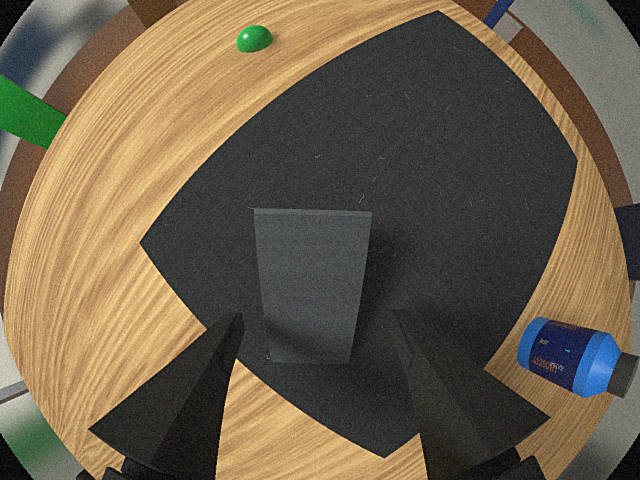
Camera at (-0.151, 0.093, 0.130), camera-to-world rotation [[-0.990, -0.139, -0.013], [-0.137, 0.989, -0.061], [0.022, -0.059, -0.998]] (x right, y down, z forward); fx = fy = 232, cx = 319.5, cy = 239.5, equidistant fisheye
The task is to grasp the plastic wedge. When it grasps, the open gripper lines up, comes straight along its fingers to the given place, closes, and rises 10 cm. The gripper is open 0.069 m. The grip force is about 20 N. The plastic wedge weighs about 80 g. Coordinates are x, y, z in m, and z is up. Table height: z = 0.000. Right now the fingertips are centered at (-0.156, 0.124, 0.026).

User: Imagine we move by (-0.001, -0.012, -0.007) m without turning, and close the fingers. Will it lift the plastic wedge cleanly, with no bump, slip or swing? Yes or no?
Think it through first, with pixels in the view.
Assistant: Open fingertips: (252, 294) and (390, 291)
Their height above the table: 0.019 m
Way in: clear.
The fingers overlap it by 0.007 m from their tips.
Width at the pads: 0.045 m
Once gripped, the pads press on it head-on.
Weight: about 80 g
Center of mass: (311, 278)
The pads can hold that.
Answer: Yes

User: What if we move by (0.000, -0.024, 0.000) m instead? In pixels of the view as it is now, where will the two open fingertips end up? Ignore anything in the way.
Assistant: (248, 271) and (396, 268)
